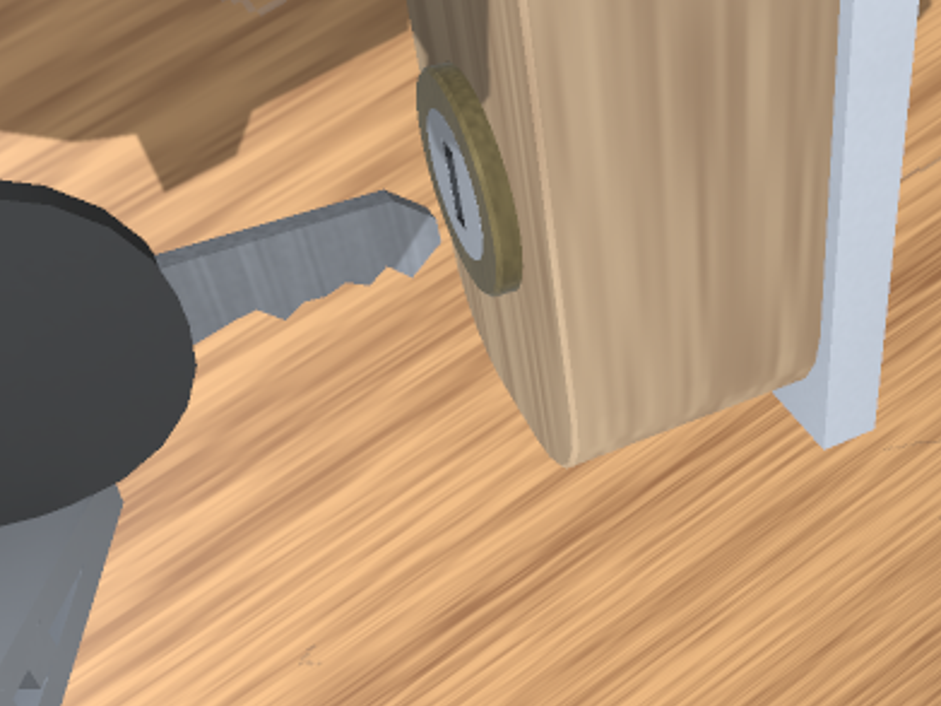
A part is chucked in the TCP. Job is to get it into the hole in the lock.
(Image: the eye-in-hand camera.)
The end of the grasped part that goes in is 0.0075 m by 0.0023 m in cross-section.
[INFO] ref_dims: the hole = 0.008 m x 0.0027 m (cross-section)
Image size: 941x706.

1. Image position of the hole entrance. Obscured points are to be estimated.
(454, 185)

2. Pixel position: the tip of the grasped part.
(433, 224)

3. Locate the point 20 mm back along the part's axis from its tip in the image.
(175, 303)

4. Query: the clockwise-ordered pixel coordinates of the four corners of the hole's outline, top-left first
(442, 138), (452, 151), (466, 231), (456, 217)

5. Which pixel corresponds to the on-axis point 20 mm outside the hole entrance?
(207, 247)

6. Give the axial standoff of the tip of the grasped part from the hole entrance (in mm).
3.3 mm

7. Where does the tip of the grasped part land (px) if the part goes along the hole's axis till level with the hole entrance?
(472, 214)

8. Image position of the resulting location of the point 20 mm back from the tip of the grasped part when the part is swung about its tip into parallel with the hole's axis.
(171, 293)

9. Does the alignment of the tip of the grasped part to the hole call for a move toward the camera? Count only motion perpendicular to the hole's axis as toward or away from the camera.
no

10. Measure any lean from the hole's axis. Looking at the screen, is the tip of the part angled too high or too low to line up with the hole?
Too high

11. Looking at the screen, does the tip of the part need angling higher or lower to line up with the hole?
Lower
